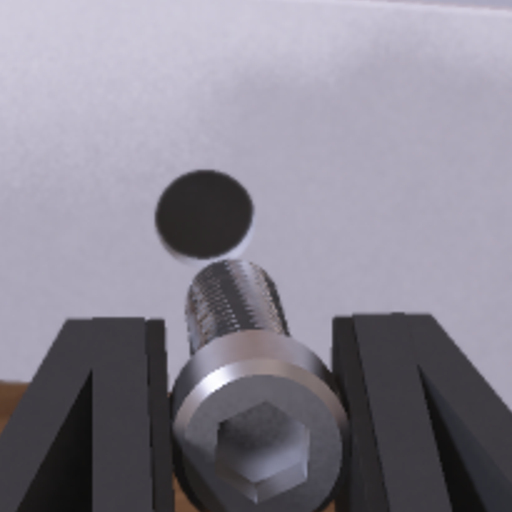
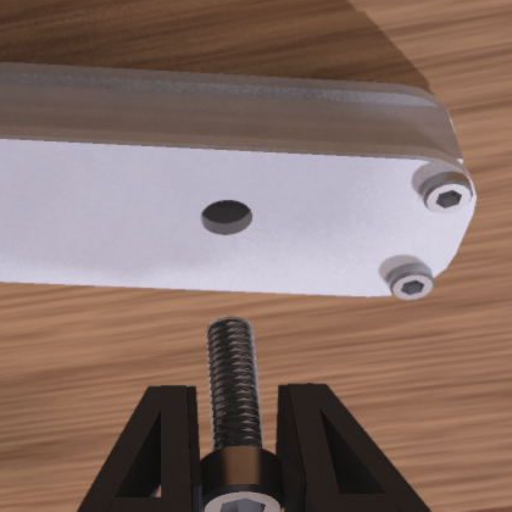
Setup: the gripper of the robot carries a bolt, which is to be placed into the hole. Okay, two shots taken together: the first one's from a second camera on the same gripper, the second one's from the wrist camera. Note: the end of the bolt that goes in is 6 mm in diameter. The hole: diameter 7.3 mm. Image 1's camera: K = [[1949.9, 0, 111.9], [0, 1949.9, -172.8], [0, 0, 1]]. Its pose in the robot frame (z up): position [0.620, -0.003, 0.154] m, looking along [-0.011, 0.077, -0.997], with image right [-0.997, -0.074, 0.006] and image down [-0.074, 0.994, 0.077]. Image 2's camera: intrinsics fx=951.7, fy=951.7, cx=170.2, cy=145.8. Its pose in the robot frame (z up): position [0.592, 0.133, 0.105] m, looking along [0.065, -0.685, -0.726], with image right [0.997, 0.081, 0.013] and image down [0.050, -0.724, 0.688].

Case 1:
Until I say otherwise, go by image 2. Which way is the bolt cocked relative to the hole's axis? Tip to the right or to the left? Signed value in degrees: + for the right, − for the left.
0
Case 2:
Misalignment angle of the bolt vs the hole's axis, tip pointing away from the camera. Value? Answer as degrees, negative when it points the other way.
0
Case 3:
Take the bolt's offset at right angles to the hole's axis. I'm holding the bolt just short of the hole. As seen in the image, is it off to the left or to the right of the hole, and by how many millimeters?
To the left, 0.6 mm
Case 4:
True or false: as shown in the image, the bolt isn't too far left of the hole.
False
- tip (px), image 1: (231,302)
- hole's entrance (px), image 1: (205,219)
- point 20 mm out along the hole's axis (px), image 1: (222,308)
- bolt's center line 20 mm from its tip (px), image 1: (256,425)
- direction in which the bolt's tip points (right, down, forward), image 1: [-0.01, -0.08, 1.00]
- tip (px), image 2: (229,329)
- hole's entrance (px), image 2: (226,217)
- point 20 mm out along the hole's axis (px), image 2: (235,337)
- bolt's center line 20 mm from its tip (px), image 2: (240,479)
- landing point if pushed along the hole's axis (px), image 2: (221,217)
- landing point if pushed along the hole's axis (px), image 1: (214,219)
